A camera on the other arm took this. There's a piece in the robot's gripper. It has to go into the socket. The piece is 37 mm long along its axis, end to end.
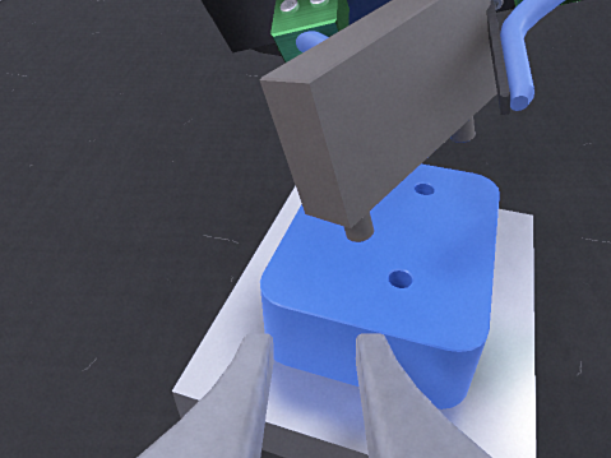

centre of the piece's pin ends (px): (416, 182)
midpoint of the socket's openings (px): (413, 228)
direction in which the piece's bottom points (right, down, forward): [0.26, 0.80, 0.54]
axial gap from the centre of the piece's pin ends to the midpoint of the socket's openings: 29.8 mm
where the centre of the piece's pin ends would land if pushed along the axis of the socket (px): (401, 273)
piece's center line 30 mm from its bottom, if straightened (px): (437, 53)

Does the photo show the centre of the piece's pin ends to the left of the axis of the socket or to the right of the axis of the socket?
left

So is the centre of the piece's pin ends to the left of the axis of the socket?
yes

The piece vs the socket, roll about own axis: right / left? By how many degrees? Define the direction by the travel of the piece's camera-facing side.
left, 24°

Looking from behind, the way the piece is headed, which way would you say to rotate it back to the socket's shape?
Counterclockwise.

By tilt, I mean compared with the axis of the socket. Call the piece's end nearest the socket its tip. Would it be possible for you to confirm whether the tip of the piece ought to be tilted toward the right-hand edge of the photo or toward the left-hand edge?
It ought to be tilted toward the left-hand edge.

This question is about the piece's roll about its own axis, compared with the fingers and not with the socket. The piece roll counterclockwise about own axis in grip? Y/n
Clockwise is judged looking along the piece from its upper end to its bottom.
no

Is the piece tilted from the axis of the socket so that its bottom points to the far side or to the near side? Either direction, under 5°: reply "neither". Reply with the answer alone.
neither

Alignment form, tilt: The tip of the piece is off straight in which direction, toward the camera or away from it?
The tip is off straight by 2° toward the camera.

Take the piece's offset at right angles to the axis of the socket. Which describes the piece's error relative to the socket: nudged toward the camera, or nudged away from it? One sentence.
It's nudged toward the camera.

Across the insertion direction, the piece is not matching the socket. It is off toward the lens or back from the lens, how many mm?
Toward the lens, 19.0 mm.
